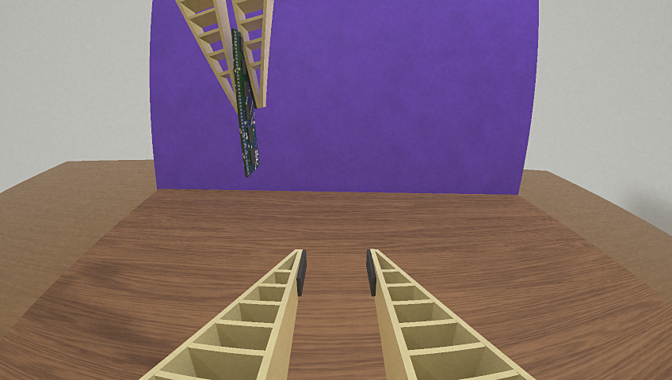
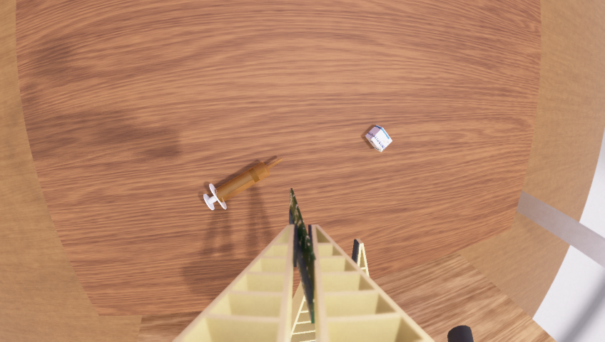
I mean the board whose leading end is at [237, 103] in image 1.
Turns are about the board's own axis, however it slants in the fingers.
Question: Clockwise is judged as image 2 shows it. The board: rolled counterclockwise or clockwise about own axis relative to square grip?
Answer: counterclockwise
